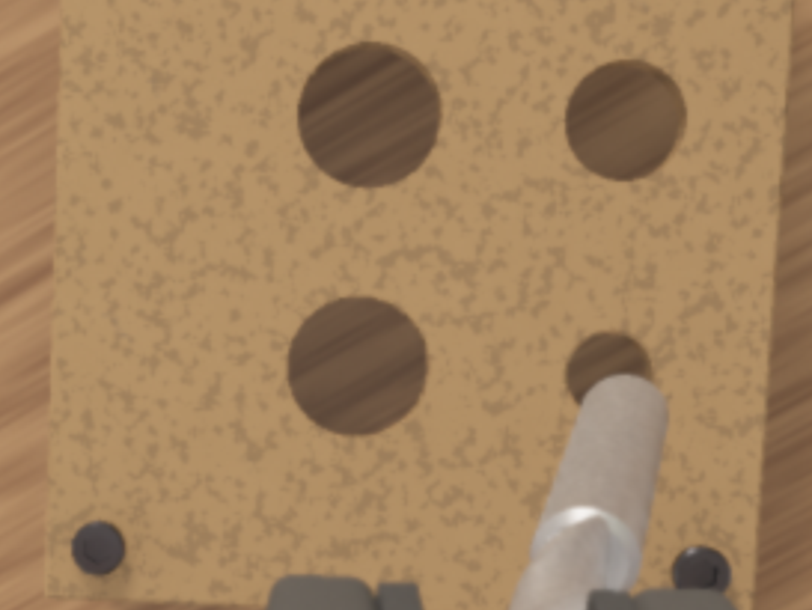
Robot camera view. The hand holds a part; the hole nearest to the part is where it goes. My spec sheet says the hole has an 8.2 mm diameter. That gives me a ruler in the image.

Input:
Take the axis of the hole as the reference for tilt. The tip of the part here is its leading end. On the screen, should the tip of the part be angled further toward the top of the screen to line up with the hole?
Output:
No
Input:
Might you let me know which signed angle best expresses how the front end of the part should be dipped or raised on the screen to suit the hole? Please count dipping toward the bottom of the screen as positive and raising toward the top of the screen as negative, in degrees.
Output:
+14.7°
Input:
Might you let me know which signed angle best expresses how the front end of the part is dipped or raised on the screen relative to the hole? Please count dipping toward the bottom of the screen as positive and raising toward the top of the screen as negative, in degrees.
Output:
-14.7°
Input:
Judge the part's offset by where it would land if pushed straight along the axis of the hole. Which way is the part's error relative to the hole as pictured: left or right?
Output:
Left
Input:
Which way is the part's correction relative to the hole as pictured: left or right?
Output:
Right
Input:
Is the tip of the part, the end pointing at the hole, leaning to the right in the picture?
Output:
Yes
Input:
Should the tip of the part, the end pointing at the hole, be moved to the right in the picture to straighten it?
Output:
No
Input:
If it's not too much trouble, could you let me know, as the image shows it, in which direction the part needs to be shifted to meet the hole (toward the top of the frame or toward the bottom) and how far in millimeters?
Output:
Toward the top of the frame, 3.0 mm
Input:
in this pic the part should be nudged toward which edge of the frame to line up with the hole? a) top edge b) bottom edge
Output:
a
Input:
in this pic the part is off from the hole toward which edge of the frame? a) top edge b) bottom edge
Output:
b
